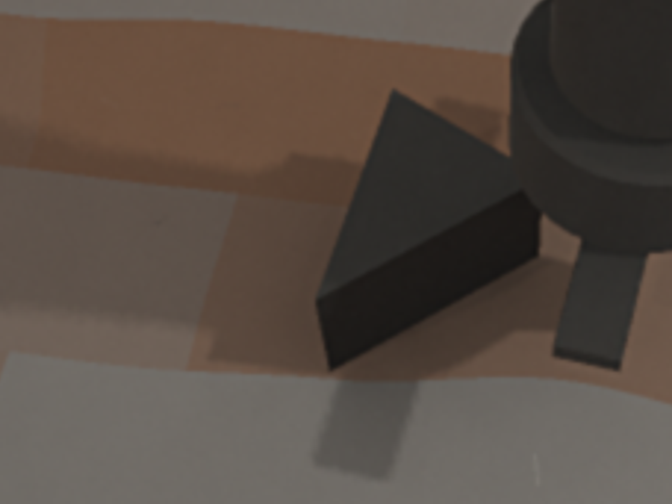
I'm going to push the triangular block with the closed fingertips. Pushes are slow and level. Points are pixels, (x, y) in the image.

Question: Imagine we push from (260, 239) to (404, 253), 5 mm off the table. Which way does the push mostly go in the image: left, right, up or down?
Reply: right

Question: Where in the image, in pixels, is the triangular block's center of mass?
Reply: (421, 226)

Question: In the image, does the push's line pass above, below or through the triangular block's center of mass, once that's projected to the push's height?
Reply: Through it

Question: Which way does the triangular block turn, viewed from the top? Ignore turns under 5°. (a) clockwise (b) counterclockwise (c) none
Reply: c
